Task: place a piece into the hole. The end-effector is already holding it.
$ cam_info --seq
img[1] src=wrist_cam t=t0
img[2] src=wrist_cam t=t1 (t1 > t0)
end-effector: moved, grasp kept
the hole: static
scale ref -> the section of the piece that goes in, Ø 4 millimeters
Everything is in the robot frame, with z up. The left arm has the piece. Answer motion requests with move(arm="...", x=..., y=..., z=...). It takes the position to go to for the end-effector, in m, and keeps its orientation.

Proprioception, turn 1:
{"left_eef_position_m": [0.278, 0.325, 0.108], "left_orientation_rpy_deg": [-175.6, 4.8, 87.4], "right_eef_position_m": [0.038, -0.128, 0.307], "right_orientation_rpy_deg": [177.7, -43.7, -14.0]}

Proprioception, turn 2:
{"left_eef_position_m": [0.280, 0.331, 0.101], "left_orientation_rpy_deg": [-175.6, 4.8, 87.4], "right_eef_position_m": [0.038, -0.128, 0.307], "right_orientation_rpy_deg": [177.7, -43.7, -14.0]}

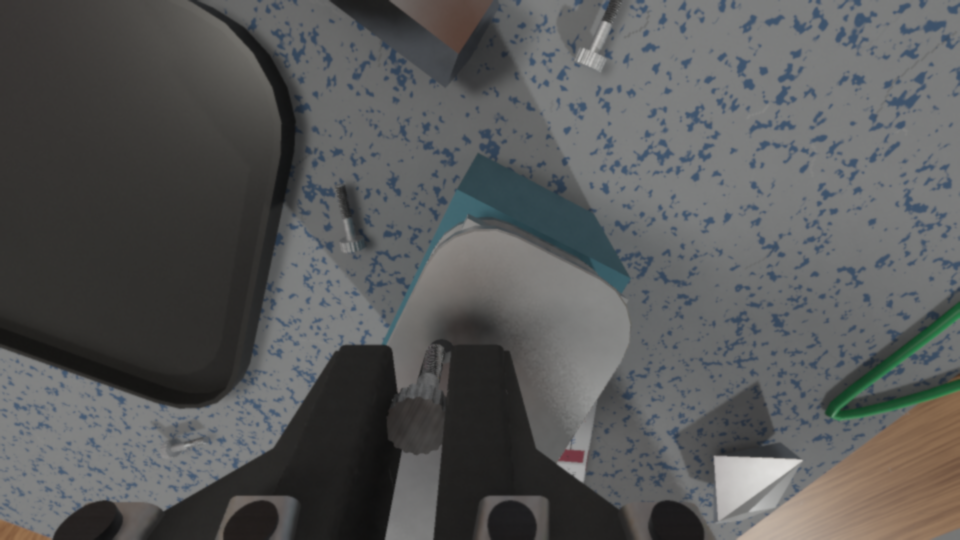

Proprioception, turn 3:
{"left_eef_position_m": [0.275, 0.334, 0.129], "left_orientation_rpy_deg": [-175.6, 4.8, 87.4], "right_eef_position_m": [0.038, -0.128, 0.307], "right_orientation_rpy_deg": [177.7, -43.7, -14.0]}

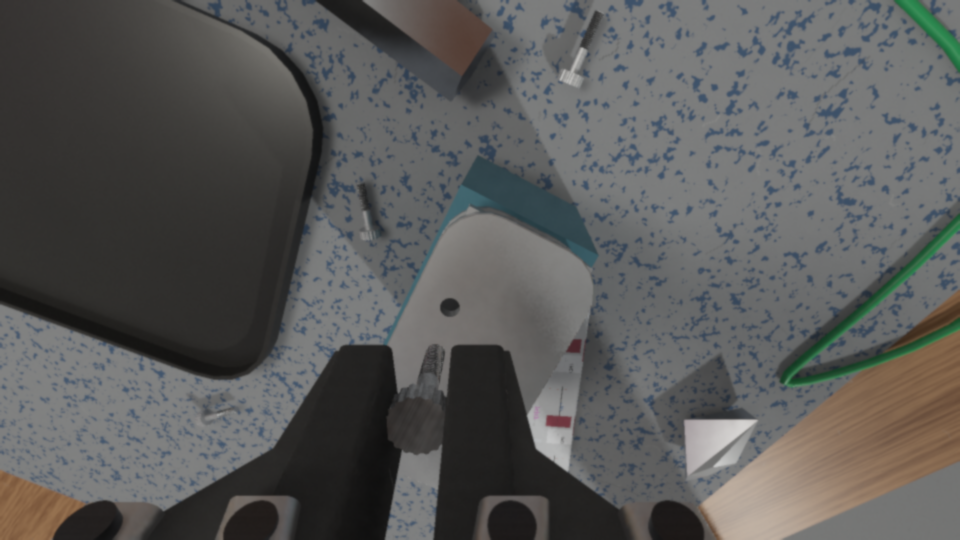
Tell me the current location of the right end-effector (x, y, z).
[0.038, -0.128, 0.307]

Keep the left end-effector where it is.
move(arm="left", x=0.275, y=0.334, z=0.129)
